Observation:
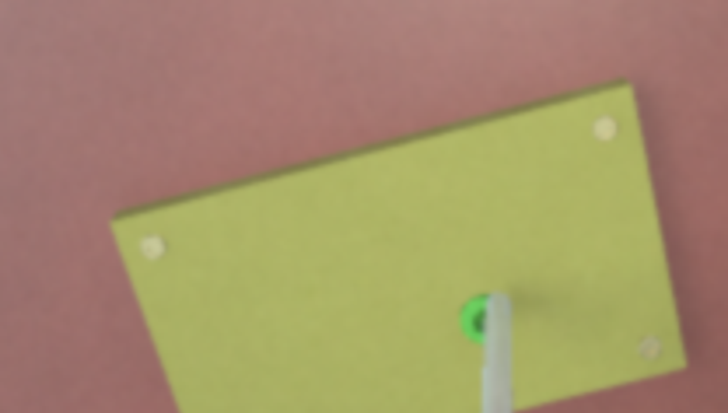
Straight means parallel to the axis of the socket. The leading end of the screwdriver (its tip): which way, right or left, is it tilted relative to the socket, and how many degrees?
Right, 5°
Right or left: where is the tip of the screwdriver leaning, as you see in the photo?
right
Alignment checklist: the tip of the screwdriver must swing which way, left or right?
left
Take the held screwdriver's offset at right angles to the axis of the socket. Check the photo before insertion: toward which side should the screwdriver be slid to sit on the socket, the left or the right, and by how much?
The left, 3 mm
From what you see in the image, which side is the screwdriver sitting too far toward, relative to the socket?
The right
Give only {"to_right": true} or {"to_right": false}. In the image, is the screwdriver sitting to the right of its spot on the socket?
{"to_right": true}
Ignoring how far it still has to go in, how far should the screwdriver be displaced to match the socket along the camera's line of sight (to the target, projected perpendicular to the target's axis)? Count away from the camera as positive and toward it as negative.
+3 mm
